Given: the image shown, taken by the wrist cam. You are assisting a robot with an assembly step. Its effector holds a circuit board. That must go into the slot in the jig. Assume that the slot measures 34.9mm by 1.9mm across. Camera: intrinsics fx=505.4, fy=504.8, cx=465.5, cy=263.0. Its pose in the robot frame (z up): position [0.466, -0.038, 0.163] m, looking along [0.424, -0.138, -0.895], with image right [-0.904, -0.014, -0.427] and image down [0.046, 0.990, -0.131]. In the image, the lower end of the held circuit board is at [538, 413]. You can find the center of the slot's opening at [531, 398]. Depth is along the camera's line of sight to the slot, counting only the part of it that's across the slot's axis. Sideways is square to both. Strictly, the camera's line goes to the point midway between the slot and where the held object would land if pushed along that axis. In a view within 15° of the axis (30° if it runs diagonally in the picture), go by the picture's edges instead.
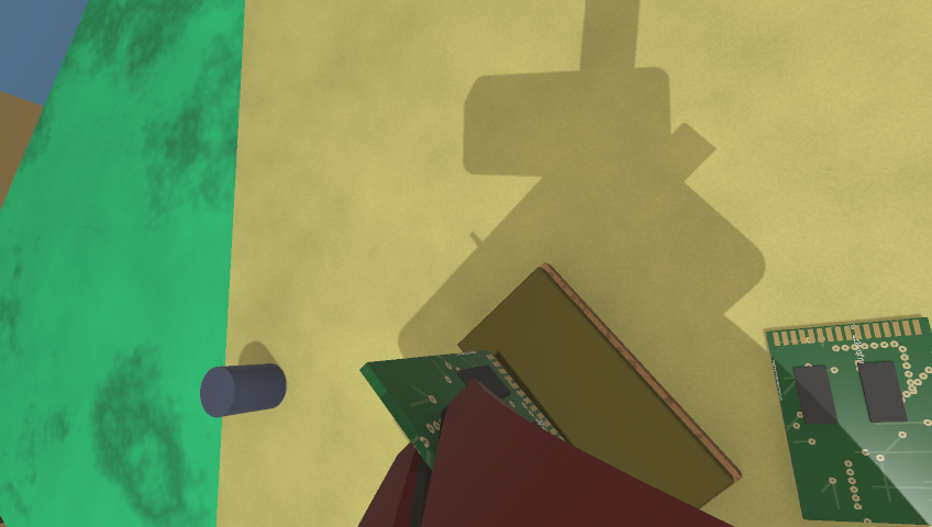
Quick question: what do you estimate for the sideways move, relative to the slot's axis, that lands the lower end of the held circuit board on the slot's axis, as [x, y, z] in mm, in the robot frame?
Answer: [15.3, 2.4, 0.0]

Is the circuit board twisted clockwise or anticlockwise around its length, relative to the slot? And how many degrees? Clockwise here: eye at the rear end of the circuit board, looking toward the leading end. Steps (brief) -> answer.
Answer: Across its leading end, its midline runs from [485, 352] to [596, 483]
Matched to the slot, that would run from [487, 350] to [594, 484]
So it's rolled about 2° anticlockwise
Answer: Anticlockwise, 2°

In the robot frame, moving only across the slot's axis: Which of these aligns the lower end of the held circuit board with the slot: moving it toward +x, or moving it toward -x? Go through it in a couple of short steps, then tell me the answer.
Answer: Move toward the bottom of the picture ≈ -3.9 mm, along [-0.40, 0.92, 0.00]
Move further from the camera ≈ 15.0 mm, along [0.92, 0.40, 0.00]
x: -3.9 × -0.4 + 15.0 × 0.92 = 15.4 mm
Answer: +x

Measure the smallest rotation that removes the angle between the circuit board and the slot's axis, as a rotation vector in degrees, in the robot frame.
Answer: [1, 2, 0]

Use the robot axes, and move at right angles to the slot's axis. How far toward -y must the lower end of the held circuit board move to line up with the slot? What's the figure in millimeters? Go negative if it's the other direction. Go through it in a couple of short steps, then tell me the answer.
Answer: Move toward the bottom of the picture ≈ -3.9 mm, along [-0.40, 0.92, 0.00]
Move further from the camera ≈ 15.0 mm, along [0.92, 0.40, 0.00]
y: -3.9 × 0.92 + 15.0 × 0.4 = 2.4 mm
Answer: -2.4

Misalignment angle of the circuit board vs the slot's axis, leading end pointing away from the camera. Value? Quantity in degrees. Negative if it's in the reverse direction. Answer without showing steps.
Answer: 2

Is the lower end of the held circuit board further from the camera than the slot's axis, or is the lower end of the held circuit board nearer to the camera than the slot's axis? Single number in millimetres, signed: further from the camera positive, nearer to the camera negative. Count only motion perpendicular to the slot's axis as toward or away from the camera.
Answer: -15.0

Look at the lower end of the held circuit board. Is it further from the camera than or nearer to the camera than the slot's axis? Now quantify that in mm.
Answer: Nearer, 15.0 mm

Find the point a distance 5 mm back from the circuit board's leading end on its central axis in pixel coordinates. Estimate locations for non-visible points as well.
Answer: [531, 417]

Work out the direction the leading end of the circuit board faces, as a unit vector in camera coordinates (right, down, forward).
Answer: [0.39, 0.12, 0.91]

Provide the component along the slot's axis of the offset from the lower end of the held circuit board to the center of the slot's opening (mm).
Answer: 42.7 mm

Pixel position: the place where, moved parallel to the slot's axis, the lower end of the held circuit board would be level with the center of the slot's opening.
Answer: [582, 393]
